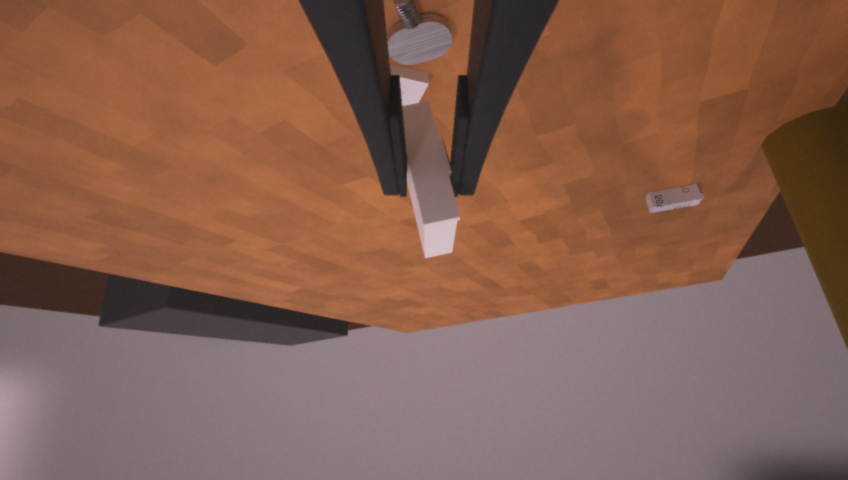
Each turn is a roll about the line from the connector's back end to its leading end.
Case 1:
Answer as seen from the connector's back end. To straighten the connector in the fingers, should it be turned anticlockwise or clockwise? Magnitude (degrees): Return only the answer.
clockwise, 13 degrees
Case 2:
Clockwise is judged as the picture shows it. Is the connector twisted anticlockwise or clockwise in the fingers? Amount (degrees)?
anticlockwise, 13 degrees
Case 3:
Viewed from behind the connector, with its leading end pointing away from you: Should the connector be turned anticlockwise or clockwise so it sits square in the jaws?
clockwise
